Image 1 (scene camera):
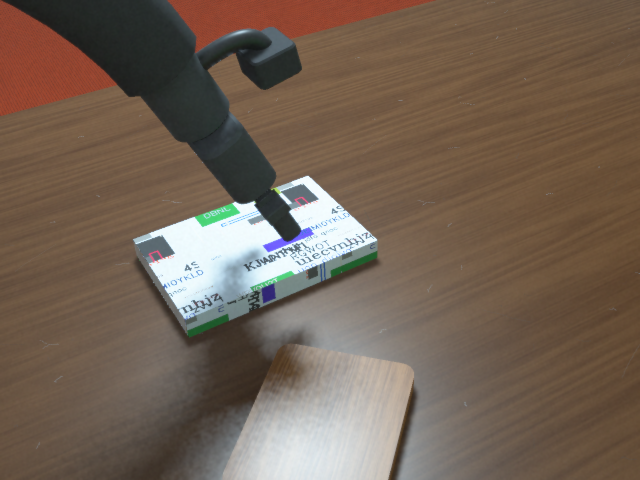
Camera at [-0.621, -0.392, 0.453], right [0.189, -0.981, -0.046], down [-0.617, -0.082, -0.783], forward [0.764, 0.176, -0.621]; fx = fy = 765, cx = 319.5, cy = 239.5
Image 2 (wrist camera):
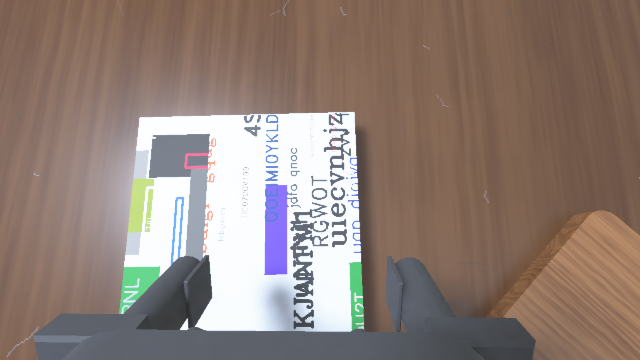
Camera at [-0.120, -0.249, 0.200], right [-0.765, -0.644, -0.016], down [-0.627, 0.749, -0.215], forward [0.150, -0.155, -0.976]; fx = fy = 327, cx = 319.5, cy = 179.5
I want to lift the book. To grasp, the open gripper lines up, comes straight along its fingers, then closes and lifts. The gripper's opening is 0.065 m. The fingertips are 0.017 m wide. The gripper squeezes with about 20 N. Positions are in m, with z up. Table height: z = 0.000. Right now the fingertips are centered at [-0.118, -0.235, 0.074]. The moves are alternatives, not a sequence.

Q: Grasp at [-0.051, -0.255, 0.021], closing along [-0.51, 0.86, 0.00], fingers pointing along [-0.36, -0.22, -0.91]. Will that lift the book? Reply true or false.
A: false

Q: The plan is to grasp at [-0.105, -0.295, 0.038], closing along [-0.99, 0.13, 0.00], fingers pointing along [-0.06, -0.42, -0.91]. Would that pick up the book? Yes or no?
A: No

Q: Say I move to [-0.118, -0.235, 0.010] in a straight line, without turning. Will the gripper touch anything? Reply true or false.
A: true

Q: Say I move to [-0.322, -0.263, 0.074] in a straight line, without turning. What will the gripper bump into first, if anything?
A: Nothing

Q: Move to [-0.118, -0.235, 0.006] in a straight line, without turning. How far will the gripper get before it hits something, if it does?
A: About 0.050 m
